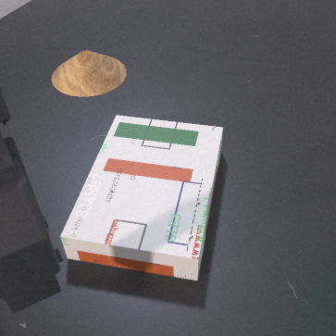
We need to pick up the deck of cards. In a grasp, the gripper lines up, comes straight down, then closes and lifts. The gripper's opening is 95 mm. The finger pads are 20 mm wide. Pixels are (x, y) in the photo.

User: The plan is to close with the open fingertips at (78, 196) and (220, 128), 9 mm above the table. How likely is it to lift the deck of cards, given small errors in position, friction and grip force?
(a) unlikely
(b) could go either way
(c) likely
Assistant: b
